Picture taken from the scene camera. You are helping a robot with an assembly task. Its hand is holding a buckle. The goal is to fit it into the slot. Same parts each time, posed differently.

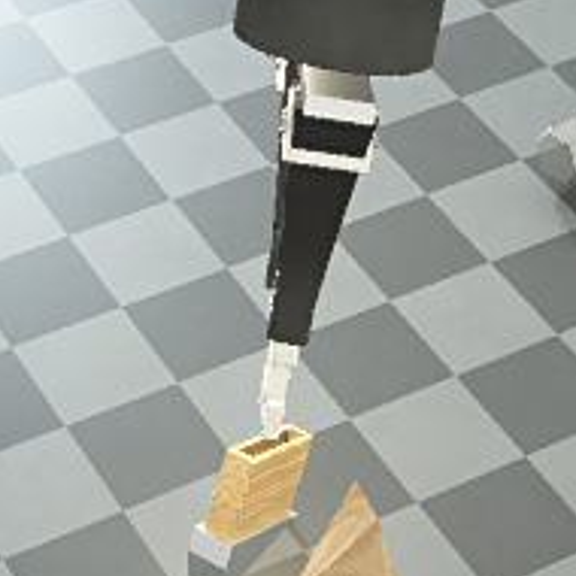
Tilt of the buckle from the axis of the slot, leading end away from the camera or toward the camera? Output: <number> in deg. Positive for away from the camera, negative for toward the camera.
1
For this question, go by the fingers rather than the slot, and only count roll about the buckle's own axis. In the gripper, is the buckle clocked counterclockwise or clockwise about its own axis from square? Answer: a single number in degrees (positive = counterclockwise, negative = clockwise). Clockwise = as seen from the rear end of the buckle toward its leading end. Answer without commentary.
0
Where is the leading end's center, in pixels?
x=268, y=419
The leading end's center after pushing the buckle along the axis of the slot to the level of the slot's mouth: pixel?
x=262, y=437
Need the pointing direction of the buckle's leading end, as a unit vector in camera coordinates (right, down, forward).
[-0.16, 0.93, 0.33]

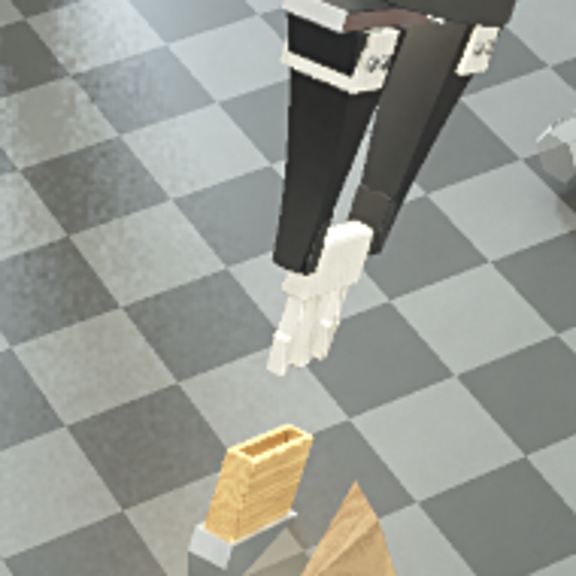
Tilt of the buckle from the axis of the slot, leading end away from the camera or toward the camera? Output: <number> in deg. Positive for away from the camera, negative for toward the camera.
0
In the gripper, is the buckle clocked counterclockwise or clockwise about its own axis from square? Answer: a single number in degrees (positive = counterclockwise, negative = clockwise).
0
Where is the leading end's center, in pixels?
x=296, y=363
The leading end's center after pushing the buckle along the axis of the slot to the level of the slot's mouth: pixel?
x=271, y=442
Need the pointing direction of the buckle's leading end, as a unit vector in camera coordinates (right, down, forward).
[-0.28, 0.91, 0.31]

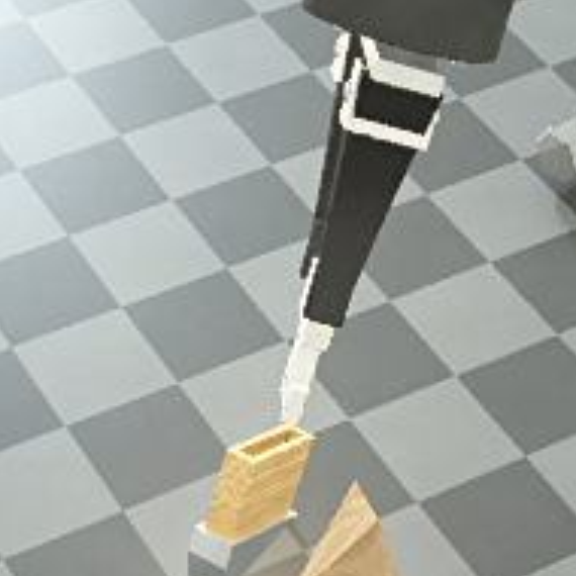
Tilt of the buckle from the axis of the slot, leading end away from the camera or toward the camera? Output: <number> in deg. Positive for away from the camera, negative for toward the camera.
-2
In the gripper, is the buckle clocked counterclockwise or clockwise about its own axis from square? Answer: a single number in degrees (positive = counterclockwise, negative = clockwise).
0
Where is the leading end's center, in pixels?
x=289, y=406
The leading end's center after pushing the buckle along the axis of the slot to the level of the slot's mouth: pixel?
x=275, y=448
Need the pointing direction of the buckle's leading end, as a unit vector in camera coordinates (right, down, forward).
[-0.27, 0.92, 0.28]

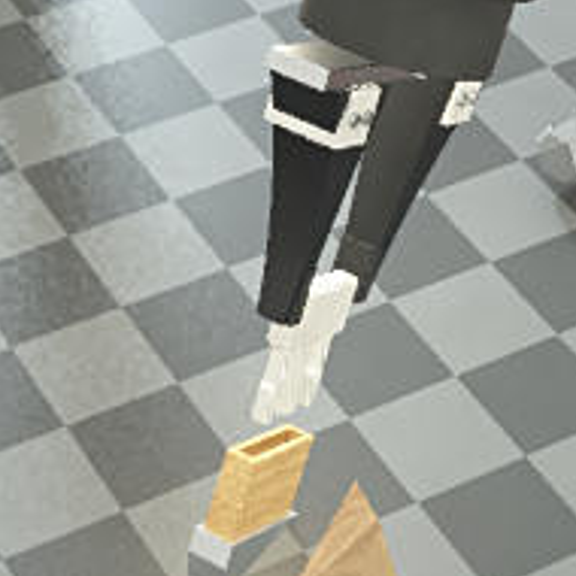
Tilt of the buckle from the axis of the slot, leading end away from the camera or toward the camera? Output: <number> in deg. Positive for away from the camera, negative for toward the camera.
0
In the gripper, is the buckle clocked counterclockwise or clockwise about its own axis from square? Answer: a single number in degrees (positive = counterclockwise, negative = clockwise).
0
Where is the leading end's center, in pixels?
x=281, y=411
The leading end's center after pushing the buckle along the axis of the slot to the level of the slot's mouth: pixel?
x=271, y=442
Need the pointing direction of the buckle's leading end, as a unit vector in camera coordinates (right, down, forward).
[-0.28, 0.91, 0.31]

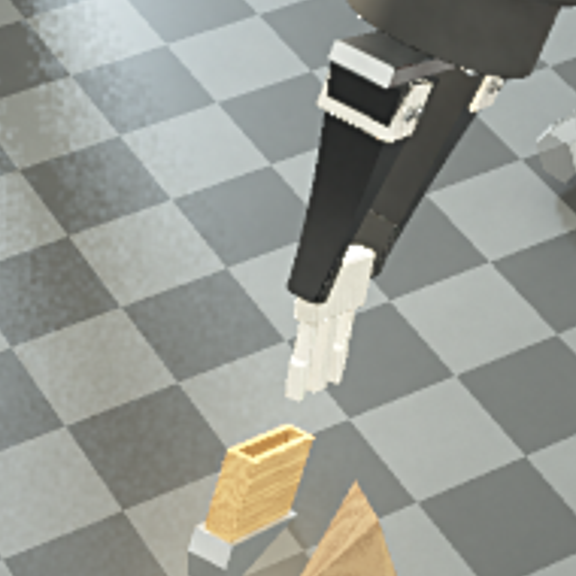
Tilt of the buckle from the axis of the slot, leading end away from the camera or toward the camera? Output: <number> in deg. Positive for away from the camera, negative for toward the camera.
-2
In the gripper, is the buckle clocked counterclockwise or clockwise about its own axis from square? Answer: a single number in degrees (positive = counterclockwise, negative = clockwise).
-3
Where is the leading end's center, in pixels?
x=312, y=388
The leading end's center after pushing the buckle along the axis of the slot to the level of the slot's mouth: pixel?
x=298, y=434
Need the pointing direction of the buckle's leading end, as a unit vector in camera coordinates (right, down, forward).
[-0.19, 0.94, 0.27]

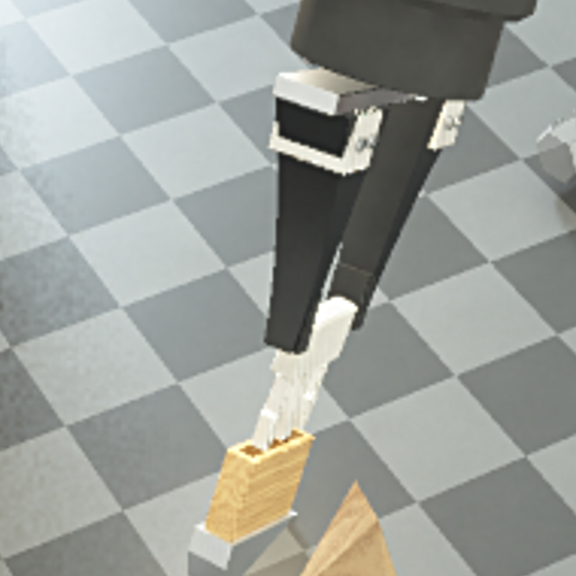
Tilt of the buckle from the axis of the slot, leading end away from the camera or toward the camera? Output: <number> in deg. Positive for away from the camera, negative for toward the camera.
1
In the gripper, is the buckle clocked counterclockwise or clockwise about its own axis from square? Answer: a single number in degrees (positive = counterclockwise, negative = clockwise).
0
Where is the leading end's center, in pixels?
x=277, y=435
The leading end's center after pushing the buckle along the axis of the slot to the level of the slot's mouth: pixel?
x=276, y=440
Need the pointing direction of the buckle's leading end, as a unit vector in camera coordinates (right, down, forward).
[-0.32, 0.89, 0.33]

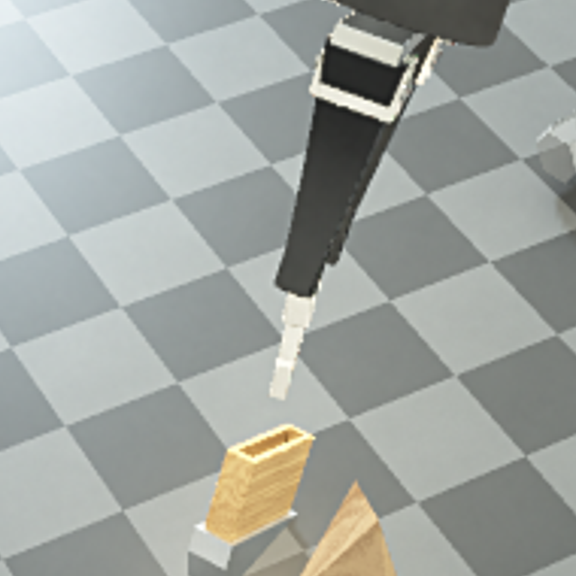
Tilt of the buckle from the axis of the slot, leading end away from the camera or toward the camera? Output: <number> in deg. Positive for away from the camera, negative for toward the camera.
4
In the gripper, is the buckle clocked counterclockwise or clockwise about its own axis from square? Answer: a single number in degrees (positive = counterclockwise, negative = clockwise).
5
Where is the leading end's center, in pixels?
x=282, y=377
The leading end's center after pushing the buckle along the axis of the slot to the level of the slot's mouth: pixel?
x=263, y=438
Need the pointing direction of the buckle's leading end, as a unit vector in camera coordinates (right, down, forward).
[-0.21, 0.90, 0.38]

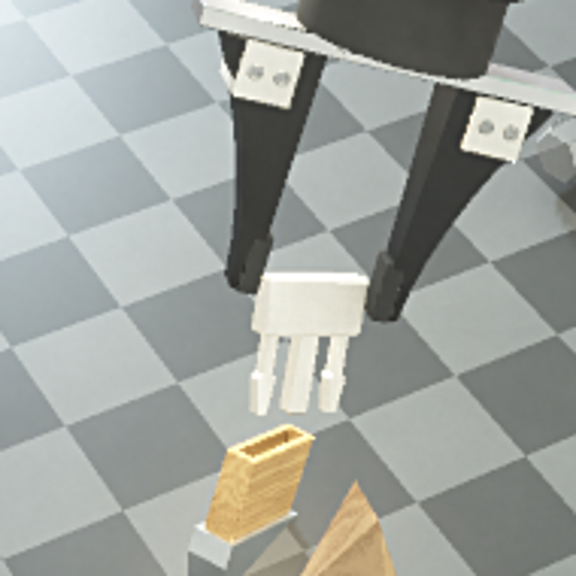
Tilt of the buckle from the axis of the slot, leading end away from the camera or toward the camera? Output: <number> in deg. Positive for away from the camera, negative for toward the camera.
-6
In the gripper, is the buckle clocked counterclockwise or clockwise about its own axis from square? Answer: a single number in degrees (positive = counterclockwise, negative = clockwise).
22
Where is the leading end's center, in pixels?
x=292, y=411
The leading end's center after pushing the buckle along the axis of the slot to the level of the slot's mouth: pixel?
x=284, y=437
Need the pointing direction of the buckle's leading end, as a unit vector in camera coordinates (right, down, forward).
[-0.16, 0.97, 0.21]
